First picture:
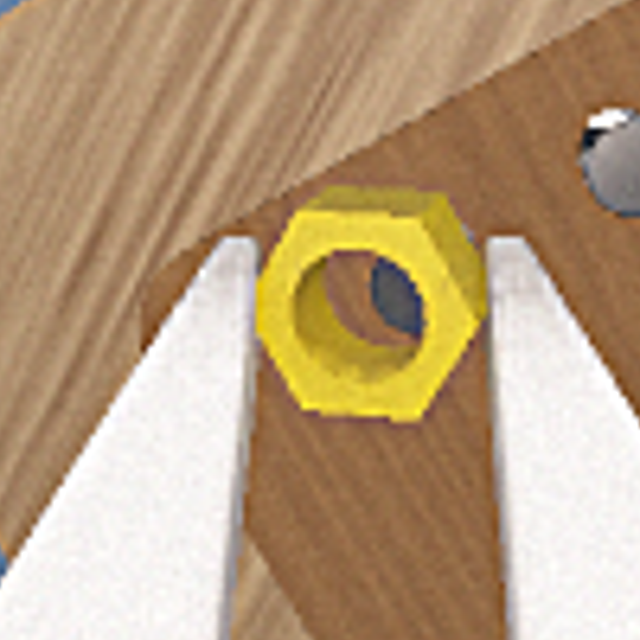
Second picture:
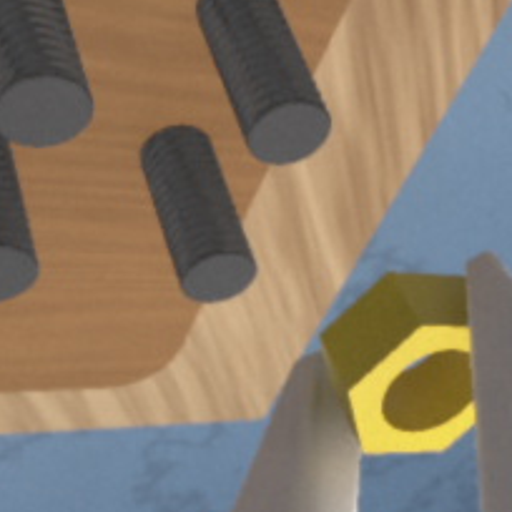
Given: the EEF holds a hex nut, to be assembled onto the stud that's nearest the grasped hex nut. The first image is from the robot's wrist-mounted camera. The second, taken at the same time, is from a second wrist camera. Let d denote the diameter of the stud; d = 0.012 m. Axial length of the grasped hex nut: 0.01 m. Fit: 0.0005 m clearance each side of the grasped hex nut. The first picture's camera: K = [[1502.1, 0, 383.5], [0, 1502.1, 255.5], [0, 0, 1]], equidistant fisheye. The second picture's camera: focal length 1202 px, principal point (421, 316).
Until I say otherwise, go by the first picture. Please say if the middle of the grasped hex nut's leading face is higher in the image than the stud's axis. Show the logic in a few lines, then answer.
Leading end at (387, 284), stud at (418, 288)
Gap along the axis ≈ 31.7 mm
Pushed straight on, it lands at (413, 241)
Its miss has a component of 46.7 px up in the image
Scale that way ≈ 8.38 px/mm
Offset = 46.7 / 8.38 = 5.6 mm
Final answer: yes

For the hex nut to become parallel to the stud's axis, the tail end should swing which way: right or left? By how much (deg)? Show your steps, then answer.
Leading end at (387, 284)
10 mm back along its center line: (358, 315)
If it were straight, that would be at (376, 302)
The difference has a component of 17.9 px left
At about 10.96 px/mm, that's 17.9 / 10.96 = 1.6 mm
Its tail end leans asin(1.6 / 10) = 9° that way, so its leading end points right
Final answer: right, 9 degrees

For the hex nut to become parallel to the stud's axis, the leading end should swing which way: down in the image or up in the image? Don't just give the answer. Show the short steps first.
Leading end at (387, 284)
10 mm back along its center line: (358, 315)
If it were straight, that would be at (376, 302)
The difference has a component of 14.6 px down in the image
At about 10.86 px/mm, that's 14.6 / 10.86 = 1.3 mm
Its tail end leans asin(1.3 / 10) = 7° that way, so its leading end points up in the image
Final answer: down

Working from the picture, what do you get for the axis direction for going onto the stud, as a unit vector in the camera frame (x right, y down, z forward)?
[0.10, -0.14, 0.99]

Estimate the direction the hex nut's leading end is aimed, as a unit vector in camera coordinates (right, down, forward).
[0.26, -0.27, 0.93]

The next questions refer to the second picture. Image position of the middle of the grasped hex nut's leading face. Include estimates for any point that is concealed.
(398, 335)

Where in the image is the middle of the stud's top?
(290, 135)

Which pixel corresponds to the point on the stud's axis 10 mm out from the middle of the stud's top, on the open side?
(313, 190)

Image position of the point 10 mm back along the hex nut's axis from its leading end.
(432, 390)

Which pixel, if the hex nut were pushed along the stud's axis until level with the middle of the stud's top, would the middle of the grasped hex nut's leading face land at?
(318, 150)

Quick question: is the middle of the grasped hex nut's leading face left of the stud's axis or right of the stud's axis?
right

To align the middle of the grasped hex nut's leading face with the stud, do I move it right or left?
left
